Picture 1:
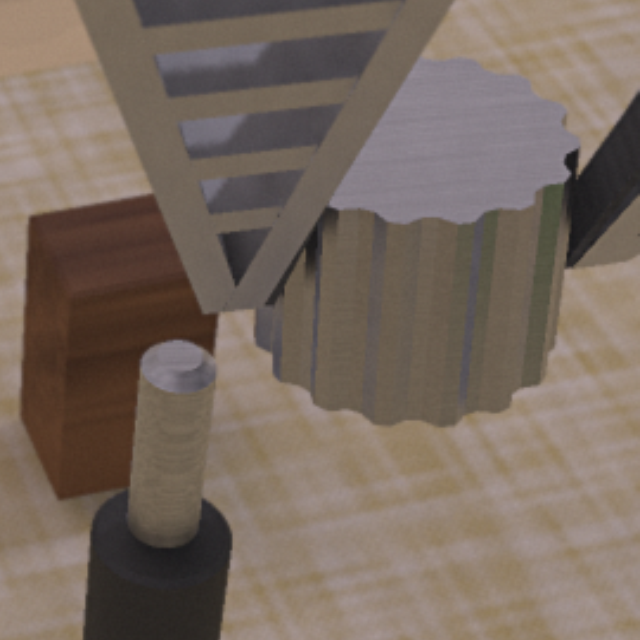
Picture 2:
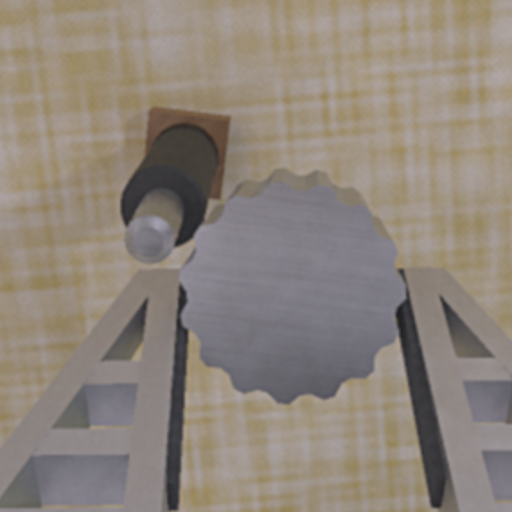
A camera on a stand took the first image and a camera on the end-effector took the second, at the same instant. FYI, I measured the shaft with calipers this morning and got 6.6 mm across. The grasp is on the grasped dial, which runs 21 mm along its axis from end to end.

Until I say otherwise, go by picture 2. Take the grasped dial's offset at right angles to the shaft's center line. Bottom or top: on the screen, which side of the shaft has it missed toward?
bottom
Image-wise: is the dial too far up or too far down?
Too far down
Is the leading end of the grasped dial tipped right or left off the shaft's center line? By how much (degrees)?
Right, 3°
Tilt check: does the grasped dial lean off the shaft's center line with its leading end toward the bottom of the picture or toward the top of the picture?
Down
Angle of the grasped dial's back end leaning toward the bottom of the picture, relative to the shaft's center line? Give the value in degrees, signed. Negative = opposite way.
-5
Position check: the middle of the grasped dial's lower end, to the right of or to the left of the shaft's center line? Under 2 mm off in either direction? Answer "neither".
Right
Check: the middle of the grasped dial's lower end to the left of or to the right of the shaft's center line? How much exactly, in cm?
Right, 1.88 cm
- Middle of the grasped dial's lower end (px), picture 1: (401, 332)
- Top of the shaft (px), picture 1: (180, 355)
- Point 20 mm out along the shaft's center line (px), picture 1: (198, 176)
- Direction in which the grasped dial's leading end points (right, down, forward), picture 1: [0.09, 0.81, 0.58]
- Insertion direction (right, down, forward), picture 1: [0.03, 0.77, 0.64]
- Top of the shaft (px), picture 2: (148, 242)
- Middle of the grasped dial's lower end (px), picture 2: (293, 263)
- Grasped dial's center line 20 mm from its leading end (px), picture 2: (291, 293)
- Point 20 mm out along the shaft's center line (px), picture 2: (131, 282)
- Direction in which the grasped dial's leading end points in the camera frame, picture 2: [0.03, -0.17, 0.99]
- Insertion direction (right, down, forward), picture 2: [-0.02, -0.25, 0.97]
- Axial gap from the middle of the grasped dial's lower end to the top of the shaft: 0.17 cm
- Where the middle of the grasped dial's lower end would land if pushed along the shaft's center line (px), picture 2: (293, 260)
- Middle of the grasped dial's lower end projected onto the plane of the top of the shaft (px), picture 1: (399, 347)
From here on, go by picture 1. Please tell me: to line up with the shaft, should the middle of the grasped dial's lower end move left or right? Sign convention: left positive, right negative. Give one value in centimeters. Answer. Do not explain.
1.82
